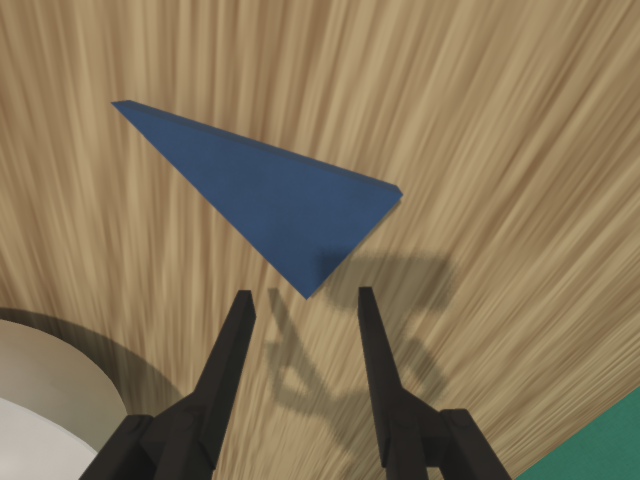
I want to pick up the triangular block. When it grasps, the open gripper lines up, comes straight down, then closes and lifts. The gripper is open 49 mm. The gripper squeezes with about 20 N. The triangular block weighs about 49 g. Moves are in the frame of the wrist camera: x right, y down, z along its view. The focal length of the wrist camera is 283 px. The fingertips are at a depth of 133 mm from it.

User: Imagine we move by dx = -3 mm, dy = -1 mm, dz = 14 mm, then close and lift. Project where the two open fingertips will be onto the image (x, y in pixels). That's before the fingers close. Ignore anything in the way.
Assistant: (254, 295) and (348, 293)

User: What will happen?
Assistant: The fingers miss it, and close on air.

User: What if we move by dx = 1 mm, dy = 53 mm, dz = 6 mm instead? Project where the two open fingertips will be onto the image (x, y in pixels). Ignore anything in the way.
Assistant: (259, 408) and (359, 407)

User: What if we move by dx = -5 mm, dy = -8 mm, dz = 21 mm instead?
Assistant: (253, 281) and (343, 278)

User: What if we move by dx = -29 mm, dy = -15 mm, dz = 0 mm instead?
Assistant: (192, 271) and (296, 268)

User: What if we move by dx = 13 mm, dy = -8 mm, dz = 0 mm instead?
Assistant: (280, 288) and (385, 285)

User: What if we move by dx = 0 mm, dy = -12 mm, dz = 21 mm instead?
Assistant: (262, 273) and (352, 270)

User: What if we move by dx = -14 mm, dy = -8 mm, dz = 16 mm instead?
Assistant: (235, 282) and (328, 279)
